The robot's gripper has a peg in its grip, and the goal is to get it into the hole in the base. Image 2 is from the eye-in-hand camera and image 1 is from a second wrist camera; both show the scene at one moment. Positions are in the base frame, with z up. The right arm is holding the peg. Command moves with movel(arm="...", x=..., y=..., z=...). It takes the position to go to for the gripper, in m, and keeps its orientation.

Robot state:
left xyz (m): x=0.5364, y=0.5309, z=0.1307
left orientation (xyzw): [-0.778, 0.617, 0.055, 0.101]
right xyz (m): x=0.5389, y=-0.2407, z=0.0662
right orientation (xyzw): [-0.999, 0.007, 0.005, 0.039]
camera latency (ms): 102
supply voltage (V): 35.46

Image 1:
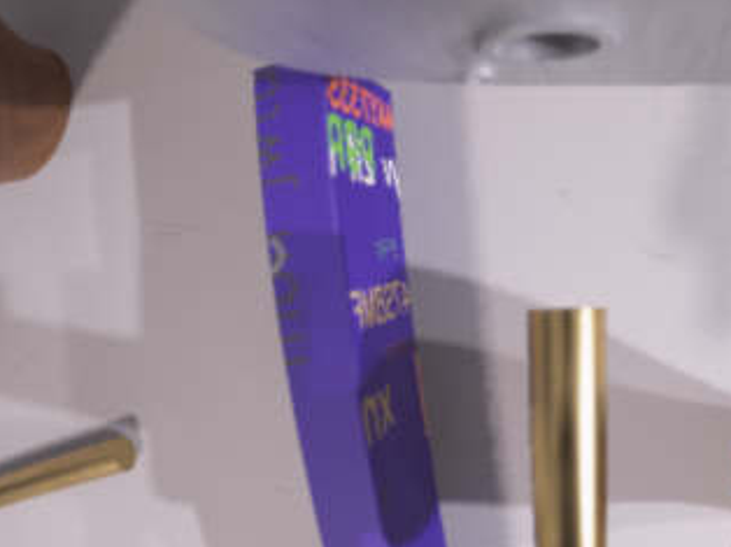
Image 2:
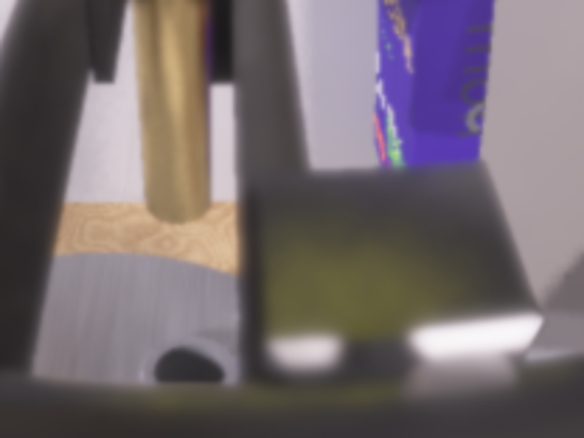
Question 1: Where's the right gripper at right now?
x=0.5389, y=-0.2407, z=0.0662
